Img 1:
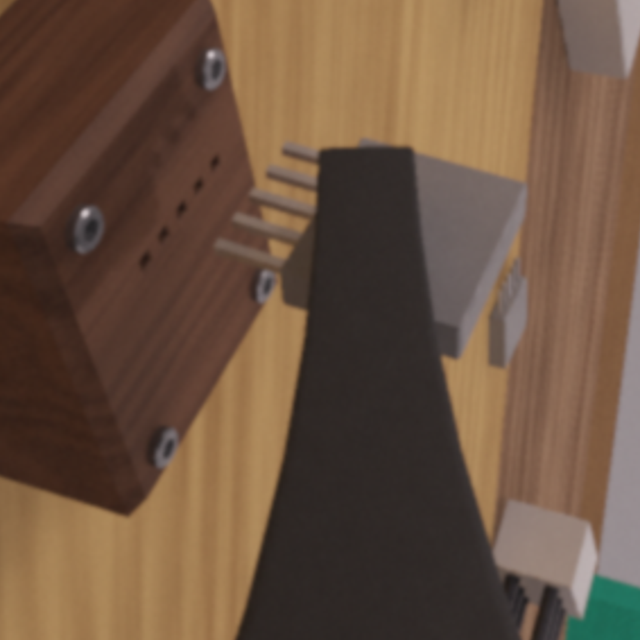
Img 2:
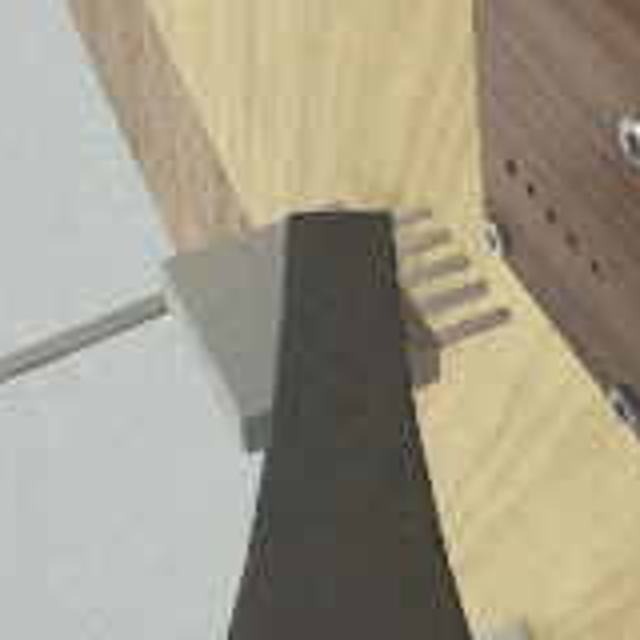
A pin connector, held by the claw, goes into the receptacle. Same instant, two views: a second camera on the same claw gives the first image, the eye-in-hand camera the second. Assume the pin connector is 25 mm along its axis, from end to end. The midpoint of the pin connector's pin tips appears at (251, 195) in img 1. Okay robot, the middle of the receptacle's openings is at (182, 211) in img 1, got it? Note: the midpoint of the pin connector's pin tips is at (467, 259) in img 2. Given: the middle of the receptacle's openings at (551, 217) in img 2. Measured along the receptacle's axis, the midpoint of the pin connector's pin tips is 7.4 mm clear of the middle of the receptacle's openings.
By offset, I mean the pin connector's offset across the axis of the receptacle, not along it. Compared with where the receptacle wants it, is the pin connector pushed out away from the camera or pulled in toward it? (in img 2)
Pushed out

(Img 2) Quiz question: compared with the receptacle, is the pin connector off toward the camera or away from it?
Away from it

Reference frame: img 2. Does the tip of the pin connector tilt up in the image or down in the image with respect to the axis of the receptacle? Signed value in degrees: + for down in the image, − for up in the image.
+3

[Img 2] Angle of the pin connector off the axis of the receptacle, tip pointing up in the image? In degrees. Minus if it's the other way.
-3

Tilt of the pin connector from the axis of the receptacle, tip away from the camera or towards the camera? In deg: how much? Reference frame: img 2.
Away, 5°

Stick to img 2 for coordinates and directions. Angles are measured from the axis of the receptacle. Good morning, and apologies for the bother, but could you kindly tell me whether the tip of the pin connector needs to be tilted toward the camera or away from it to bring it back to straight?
Toward
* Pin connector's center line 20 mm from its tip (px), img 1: (447, 254)
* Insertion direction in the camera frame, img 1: [-0.93, -0.17, 0.32]
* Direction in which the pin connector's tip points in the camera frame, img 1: [-0.93, -0.25, 0.26]
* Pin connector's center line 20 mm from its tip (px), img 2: (253, 336)
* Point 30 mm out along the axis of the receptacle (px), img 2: (227, 356)
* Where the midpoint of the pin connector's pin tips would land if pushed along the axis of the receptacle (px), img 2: (542, 227)
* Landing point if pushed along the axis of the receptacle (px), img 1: (184, 180)

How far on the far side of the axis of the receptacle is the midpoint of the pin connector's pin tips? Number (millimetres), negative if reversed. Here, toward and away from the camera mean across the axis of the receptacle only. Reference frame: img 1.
-1.0

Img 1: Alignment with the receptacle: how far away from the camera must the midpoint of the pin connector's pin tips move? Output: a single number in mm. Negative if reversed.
+1.0
